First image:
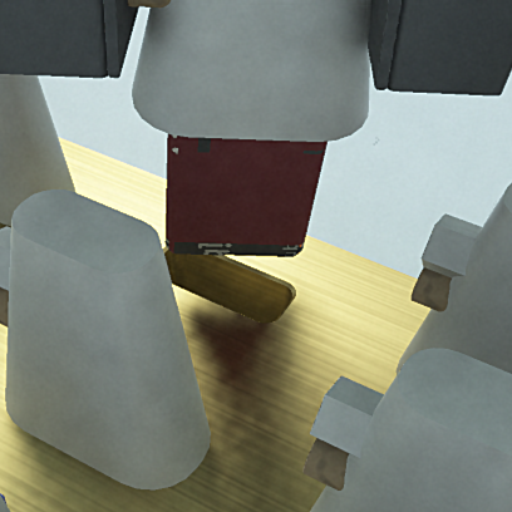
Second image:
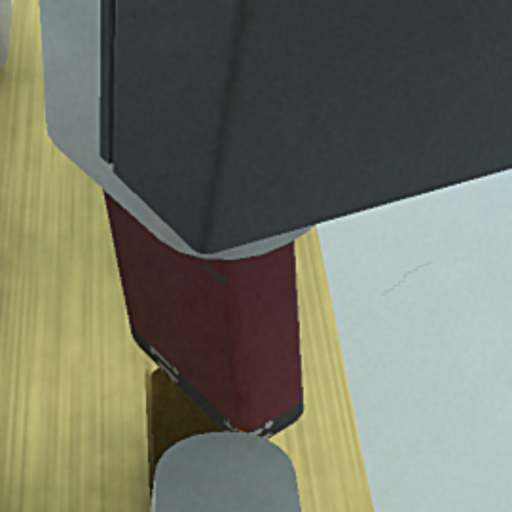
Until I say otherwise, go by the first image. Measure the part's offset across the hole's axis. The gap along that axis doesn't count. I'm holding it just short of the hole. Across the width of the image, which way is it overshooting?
To the right.
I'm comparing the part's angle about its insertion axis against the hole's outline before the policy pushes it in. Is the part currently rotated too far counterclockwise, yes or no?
Yes.
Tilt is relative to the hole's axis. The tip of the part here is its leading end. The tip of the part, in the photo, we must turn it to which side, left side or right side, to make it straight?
right
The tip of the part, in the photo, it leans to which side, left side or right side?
left
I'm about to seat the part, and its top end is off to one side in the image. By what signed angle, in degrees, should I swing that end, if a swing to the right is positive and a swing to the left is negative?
-3°
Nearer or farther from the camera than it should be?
farther
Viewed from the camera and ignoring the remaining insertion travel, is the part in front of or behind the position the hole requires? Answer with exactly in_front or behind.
behind
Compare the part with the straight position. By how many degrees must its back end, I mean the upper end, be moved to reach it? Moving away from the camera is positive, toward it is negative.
+8°
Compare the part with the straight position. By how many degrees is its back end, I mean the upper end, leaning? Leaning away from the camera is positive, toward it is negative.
-8°
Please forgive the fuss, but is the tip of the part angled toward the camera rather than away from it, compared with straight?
No
